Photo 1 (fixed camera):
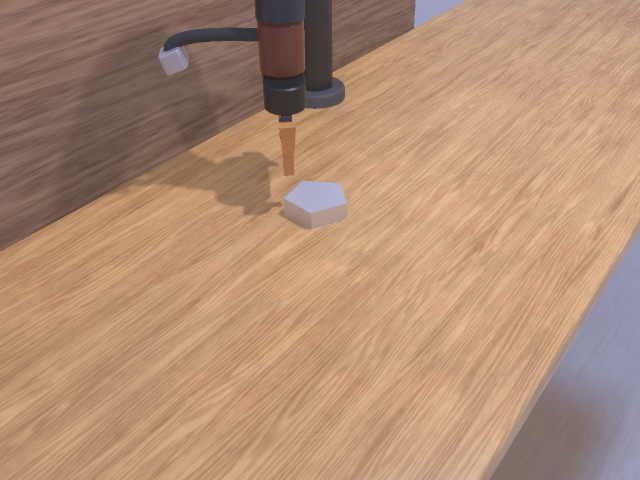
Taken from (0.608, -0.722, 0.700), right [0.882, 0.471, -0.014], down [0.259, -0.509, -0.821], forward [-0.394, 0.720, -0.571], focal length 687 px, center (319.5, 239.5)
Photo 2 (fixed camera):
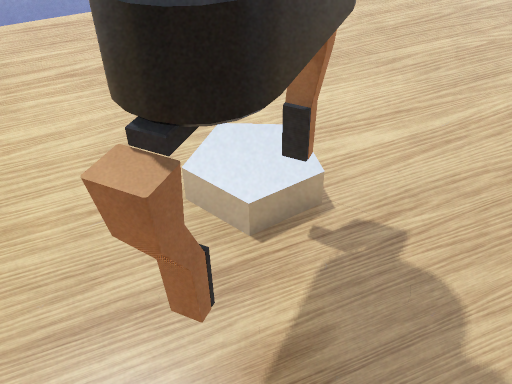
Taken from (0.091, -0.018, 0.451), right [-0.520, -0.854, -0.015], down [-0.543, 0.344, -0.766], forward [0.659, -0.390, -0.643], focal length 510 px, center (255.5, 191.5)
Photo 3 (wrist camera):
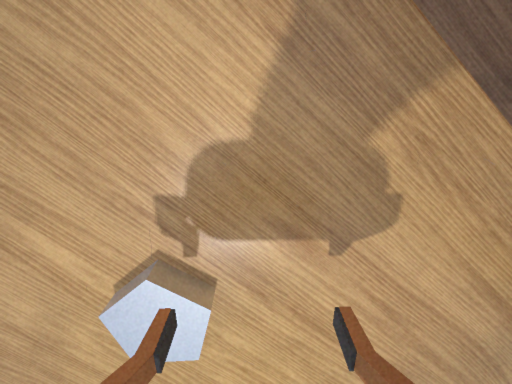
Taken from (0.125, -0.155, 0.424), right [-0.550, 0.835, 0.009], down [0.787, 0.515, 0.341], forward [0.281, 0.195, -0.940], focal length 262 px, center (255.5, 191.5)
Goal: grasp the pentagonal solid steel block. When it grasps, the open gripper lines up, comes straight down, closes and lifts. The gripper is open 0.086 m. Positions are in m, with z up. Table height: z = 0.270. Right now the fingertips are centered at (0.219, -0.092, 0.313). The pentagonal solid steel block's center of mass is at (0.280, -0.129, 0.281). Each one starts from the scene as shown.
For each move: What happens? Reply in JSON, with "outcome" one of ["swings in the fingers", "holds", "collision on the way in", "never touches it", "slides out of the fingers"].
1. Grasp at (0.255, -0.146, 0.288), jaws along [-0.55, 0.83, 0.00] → {"outcome": "slides out of the fingers"}
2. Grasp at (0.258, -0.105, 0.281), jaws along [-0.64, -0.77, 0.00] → {"outcome": "slides out of the fingers"}
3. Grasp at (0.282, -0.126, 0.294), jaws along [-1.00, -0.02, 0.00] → {"outcome": "never touches it"}
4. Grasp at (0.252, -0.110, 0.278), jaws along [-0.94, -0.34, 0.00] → {"outcome": "collision on the way in"}
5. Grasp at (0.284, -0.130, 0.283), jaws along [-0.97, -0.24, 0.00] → {"outcome": "holds"}
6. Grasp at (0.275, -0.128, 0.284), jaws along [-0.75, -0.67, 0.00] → {"outcome": "holds"}
